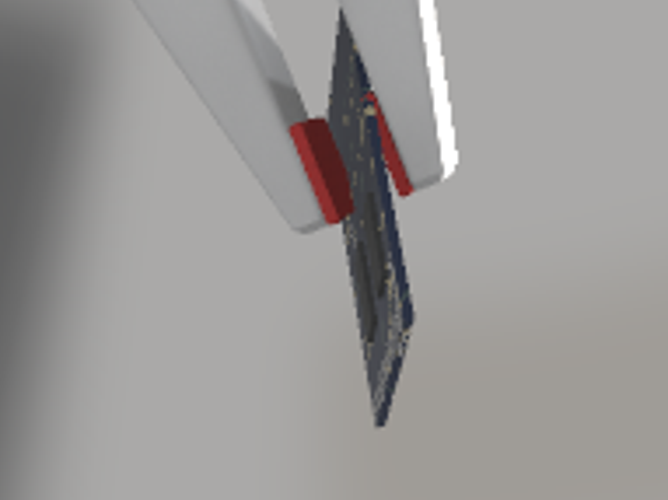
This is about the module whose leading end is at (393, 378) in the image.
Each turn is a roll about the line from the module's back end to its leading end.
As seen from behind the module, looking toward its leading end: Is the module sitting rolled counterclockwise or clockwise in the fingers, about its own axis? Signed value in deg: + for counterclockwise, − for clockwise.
27.8
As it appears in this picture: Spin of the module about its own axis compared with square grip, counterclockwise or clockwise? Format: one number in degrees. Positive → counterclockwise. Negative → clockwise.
-27.8
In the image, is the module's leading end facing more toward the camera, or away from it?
Toward
